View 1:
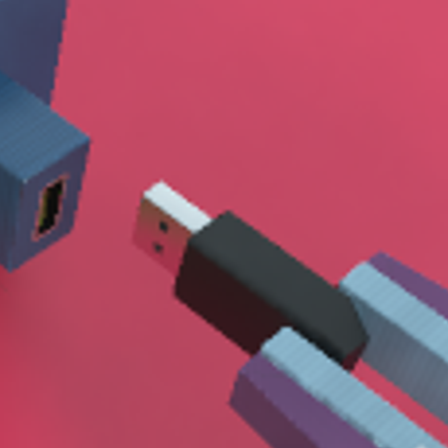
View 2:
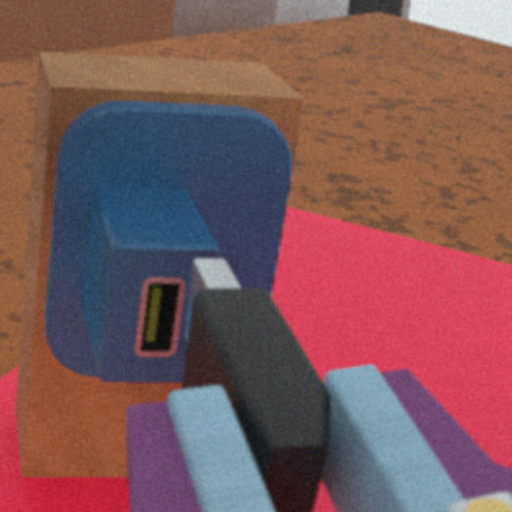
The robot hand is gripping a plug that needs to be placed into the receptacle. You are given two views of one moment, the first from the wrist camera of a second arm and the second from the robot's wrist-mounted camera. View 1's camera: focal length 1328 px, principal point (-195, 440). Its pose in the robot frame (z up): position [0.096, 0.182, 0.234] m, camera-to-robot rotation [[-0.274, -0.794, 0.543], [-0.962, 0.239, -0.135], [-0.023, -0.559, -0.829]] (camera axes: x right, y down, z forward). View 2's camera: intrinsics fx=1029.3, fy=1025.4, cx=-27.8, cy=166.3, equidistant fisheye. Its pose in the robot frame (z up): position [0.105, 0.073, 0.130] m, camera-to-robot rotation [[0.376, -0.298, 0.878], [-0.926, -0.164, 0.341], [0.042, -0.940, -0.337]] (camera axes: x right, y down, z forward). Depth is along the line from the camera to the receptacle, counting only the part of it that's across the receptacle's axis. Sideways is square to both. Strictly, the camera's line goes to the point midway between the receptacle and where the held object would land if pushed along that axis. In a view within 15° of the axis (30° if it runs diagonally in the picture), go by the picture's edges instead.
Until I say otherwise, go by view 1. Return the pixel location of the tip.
(144, 211)
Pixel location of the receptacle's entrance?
(49, 208)
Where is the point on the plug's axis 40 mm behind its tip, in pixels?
(336, 355)
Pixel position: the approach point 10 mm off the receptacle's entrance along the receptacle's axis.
(89, 239)
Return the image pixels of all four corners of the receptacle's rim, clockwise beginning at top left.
(44, 189), (64, 176), (55, 225), (35, 238)
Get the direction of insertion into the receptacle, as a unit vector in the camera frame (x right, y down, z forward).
[-0.63, -0.64, 0.45]
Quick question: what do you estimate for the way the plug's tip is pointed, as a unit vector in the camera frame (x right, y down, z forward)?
[-0.63, -0.64, 0.45]
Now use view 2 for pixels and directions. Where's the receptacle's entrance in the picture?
(159, 317)
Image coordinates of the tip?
(204, 297)
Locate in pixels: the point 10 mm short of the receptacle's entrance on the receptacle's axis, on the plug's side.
(171, 349)
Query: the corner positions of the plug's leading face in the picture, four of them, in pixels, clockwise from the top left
(193, 258), (225, 258), (215, 335), (184, 336)
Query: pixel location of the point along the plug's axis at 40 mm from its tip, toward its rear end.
(286, 469)
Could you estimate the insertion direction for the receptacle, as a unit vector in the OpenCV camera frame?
[-0.02, -0.34, 0.94]
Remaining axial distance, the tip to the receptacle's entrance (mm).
18.9 mm
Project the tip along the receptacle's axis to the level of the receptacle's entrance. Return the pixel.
(177, 242)
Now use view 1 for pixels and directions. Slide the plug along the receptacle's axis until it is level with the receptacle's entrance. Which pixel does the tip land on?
(64, 151)
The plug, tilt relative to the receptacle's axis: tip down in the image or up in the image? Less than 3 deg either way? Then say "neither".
neither
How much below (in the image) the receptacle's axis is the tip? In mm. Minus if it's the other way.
-9.3
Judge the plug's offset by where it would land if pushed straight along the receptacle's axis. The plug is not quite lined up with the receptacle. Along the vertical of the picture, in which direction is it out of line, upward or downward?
Upward
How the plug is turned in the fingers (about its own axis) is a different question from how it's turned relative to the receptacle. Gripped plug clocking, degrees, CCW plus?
-7°
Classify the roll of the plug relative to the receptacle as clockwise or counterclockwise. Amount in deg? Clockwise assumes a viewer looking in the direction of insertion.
Counterclockwise, 1 deg
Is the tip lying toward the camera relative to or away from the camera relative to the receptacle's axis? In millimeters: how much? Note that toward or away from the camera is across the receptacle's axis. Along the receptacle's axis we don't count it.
Toward, 9.5 mm
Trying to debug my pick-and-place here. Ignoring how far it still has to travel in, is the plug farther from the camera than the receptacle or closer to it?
Closer
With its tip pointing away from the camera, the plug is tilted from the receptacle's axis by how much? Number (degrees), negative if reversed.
0
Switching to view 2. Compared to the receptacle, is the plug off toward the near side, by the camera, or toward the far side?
Toward the near side, 11.2 mm.
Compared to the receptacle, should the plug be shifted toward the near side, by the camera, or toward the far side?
Toward the far side, 11.2 mm.
